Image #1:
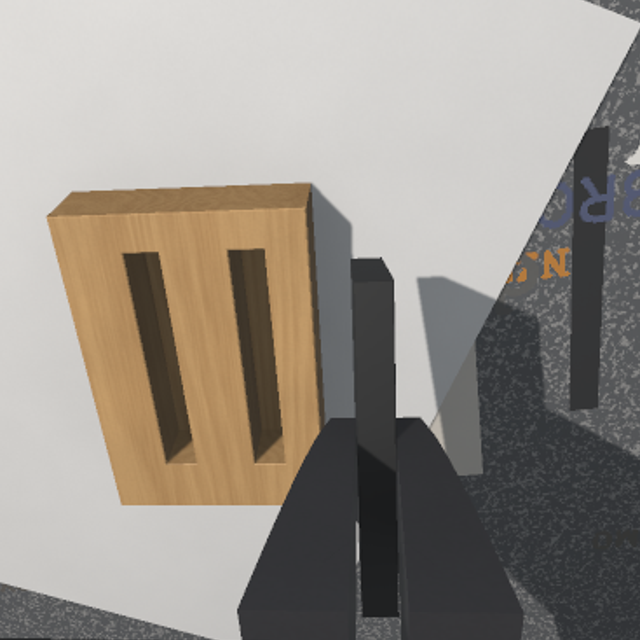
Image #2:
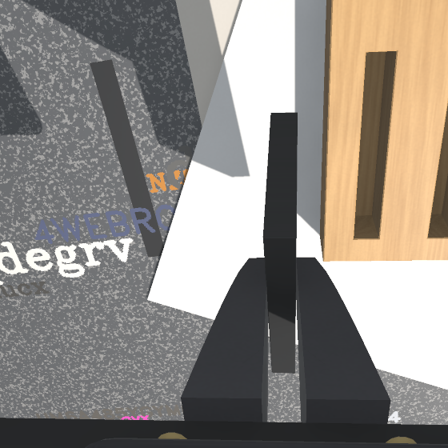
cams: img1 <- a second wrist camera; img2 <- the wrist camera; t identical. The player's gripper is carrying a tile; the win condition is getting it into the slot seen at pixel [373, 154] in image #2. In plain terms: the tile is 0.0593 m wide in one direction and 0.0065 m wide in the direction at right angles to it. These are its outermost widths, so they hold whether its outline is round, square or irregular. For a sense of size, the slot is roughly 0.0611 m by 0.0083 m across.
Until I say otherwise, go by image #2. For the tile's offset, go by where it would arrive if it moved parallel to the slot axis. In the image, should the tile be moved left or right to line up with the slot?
Right
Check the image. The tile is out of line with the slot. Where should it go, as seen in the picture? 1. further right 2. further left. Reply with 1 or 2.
1
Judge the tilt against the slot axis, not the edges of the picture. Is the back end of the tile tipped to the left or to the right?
left
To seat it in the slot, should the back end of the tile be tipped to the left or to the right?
right
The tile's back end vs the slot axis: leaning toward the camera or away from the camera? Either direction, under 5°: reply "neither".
away
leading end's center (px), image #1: [369, 395]
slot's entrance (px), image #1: [259, 366]
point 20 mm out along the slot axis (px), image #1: [248, 414]
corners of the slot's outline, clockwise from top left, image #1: [227, 250], [264, 249], [285, 464], [254, 464]
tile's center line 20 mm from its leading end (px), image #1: [372, 423]
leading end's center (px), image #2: [285, 197]
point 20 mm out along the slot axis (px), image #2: [384, 183]
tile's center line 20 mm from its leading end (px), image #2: [283, 252]
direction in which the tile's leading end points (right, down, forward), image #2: [0.08, -0.76, 0.64]
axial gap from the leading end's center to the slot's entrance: 19.2 mm
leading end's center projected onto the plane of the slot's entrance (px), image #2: [284, 168]
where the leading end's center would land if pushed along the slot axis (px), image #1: [369, 350]
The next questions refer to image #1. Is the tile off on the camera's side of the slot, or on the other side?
the camera's side
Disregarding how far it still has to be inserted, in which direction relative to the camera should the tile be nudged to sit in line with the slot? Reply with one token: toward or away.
away
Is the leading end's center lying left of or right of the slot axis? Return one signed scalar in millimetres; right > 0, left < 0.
26.0
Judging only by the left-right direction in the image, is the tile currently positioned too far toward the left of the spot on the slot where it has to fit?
No
